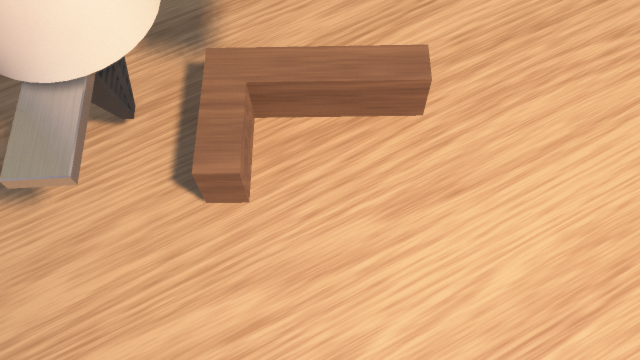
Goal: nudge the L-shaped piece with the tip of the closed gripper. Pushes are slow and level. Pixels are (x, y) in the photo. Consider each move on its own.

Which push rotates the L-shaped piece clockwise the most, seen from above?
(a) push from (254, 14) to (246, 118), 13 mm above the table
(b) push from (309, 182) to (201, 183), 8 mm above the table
(b)

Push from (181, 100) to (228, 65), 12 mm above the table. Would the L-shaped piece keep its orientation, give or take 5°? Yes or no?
No

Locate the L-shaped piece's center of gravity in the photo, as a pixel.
(290, 100)

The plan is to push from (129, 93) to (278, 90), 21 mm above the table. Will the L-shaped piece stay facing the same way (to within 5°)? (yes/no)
yes

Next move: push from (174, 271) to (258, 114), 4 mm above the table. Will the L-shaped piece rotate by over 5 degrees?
Yes

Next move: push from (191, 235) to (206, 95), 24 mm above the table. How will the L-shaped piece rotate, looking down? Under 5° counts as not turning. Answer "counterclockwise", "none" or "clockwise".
clockwise
